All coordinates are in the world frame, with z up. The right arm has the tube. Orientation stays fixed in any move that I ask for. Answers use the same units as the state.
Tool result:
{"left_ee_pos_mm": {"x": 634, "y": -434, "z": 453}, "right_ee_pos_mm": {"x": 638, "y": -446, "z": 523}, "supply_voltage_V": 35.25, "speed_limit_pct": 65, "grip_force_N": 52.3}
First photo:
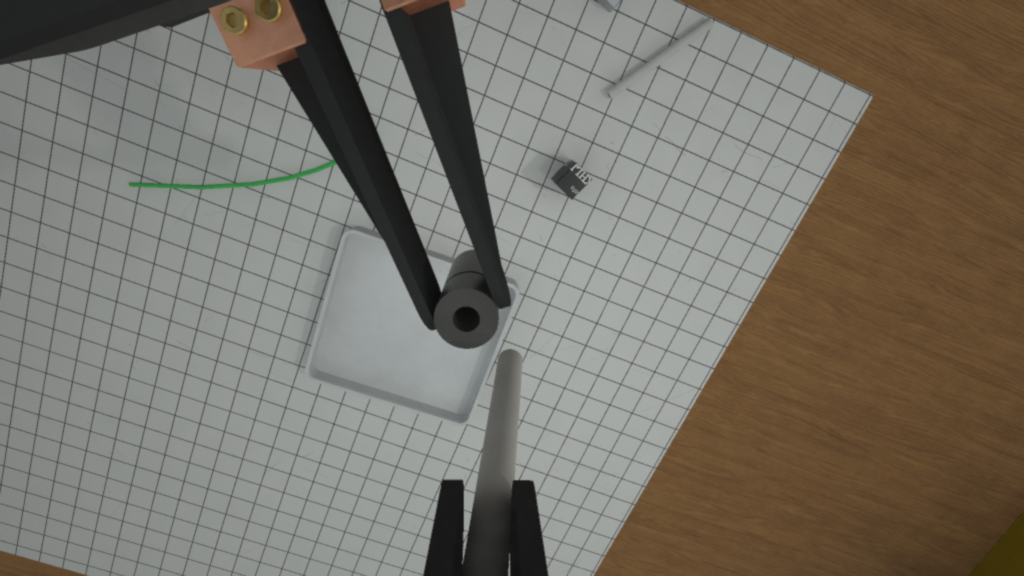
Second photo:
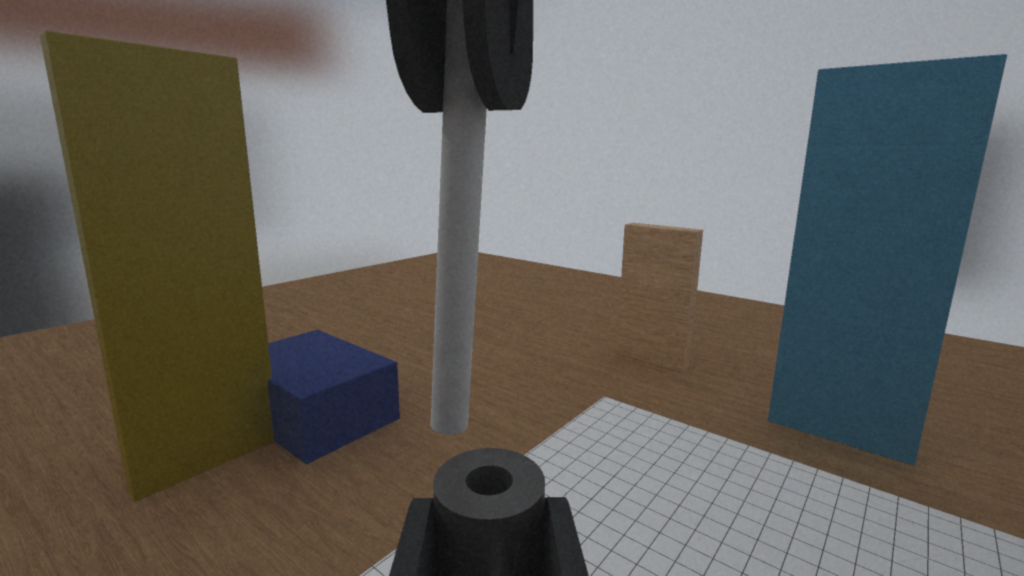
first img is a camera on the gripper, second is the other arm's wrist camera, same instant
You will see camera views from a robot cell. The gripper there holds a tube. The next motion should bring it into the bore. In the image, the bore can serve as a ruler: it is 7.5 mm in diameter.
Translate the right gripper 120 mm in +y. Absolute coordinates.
{"x": 638, "y": -326, "z": 523}
